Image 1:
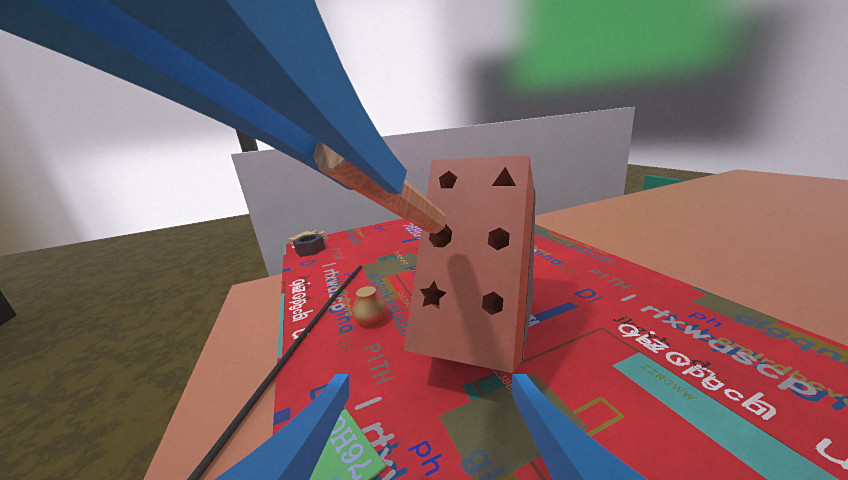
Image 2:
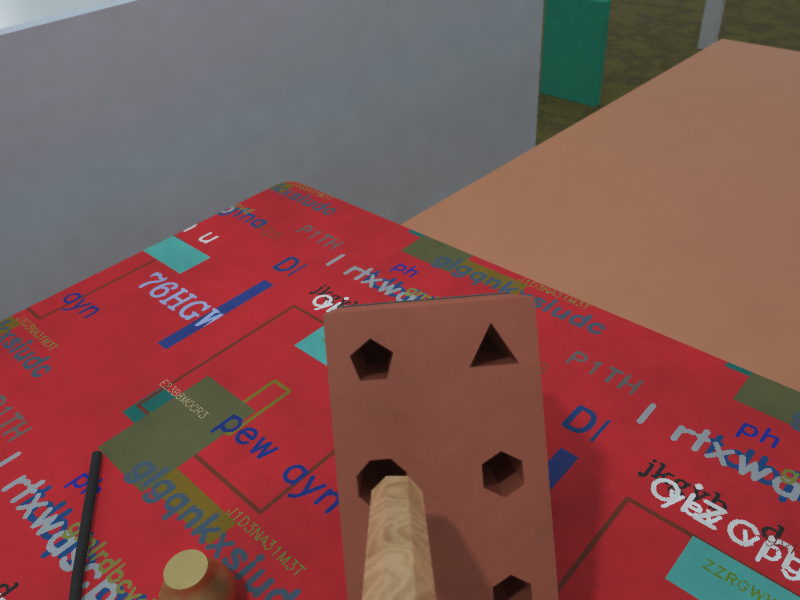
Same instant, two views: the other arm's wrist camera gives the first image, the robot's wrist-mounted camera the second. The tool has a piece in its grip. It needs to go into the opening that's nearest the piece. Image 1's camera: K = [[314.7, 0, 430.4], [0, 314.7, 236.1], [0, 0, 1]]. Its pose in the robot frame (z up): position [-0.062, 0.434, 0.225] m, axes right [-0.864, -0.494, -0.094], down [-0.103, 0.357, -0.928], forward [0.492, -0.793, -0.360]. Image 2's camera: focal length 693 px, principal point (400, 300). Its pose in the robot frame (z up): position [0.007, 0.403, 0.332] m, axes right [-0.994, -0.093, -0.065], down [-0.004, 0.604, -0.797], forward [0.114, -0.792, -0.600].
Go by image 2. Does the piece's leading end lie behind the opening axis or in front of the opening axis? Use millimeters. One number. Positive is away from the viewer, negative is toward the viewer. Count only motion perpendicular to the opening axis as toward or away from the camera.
-3.2
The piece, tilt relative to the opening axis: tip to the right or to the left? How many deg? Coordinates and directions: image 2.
0°
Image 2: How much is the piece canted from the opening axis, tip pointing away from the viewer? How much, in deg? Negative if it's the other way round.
-2
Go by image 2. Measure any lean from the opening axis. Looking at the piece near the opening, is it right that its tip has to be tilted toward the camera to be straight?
No
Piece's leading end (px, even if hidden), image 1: (434, 221)
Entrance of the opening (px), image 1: (440, 235)
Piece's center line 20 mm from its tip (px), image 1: (422, 212)
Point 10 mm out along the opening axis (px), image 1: (435, 232)
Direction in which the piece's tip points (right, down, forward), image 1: [0.35, 0.20, 0.91]
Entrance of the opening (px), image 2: (382, 484)
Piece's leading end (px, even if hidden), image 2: (396, 500)
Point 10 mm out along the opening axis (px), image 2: (381, 493)
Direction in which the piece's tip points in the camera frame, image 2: [-0.01, -0.07, 1.00]
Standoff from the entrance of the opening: 26.1 mm
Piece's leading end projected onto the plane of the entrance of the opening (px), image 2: (396, 475)
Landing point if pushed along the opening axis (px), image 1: (447, 232)
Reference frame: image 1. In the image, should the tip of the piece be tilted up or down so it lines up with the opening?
down
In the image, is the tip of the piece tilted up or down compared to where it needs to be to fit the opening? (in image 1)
up
